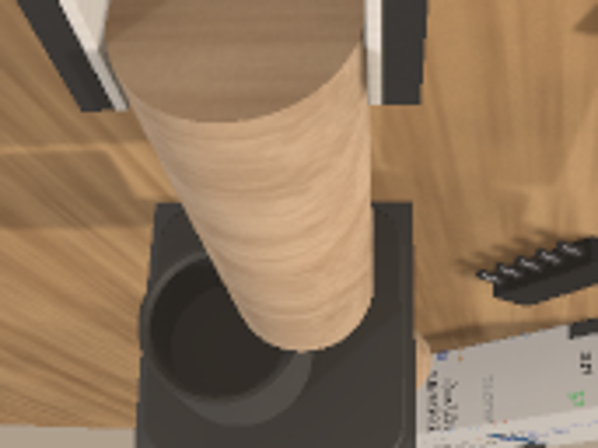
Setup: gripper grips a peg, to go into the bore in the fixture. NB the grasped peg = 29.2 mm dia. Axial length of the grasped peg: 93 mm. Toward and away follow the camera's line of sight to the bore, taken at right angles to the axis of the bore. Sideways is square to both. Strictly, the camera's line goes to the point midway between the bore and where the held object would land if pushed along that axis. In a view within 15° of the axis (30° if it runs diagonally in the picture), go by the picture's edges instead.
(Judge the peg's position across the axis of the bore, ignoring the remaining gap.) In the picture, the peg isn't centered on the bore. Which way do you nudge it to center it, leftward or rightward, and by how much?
Leftward, 19.8 mm
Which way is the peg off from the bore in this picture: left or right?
right
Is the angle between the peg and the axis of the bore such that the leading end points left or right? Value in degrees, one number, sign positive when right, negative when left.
0.0
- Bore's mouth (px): (218, 321)
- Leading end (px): (303, 283)
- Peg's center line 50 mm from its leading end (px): (275, 178)
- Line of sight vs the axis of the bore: 19.6°
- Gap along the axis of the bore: 3.8 mm
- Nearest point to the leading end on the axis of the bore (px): (214, 316)
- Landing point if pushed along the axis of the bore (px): (305, 289)
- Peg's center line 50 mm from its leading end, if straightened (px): (275, 178)
